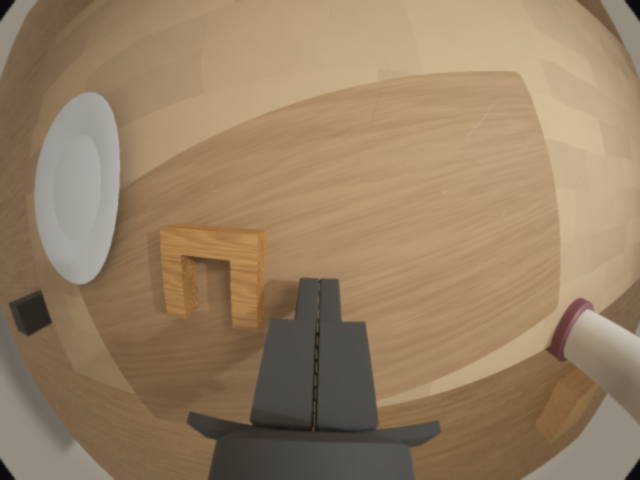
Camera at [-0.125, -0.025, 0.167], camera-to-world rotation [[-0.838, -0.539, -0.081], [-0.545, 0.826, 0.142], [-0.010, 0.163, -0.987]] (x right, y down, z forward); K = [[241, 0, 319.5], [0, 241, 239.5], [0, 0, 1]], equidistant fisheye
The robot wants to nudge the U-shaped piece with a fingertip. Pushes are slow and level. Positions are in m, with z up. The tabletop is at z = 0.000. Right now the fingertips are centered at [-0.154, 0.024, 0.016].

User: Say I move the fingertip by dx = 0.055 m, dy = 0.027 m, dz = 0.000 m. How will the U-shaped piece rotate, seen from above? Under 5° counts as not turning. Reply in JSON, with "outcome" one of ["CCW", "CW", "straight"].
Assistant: {"outcome": "straight"}

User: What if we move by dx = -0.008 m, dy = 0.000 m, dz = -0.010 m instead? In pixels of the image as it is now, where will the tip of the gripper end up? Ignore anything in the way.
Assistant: [328, 287]
